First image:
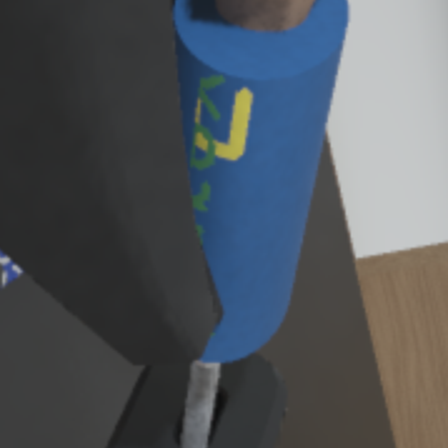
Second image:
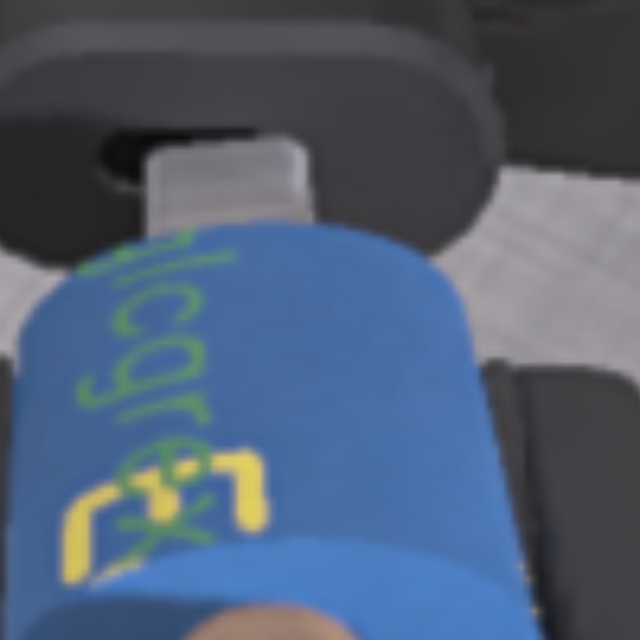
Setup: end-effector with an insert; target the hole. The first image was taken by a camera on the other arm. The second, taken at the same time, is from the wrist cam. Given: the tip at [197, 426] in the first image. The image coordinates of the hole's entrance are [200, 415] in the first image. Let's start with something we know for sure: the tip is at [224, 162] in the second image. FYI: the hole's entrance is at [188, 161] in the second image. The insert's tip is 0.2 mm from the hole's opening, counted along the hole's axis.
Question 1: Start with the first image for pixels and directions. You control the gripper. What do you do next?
Swing the insert's tail end 2° left, pivoting on its tip. Twist it 8° clockwise, as seen from its tail end. Shift the insert 1.6 mm farther from the camera. Then guide it straight in.
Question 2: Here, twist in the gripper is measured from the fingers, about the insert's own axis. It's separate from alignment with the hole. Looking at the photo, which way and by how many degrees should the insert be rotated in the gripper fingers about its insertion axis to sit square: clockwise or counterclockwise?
clockwise, 8°
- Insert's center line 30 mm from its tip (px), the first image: [246, 111]
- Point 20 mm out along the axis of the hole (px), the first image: [220, 223]
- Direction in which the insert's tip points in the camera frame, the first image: [-0.04, 0.70, 0.71]
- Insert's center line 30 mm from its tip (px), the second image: [258, 547]
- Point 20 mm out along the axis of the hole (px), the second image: [209, 413]
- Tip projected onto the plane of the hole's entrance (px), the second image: [224, 159]
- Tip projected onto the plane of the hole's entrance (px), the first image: [196, 428]
